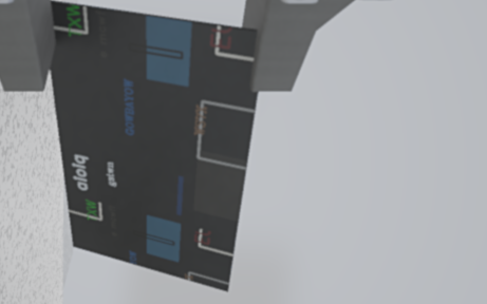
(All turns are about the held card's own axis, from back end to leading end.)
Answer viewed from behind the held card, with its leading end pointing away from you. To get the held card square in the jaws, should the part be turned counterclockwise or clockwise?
Counterclockwise
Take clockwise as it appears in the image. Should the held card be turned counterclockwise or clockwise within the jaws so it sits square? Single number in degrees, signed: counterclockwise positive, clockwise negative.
21
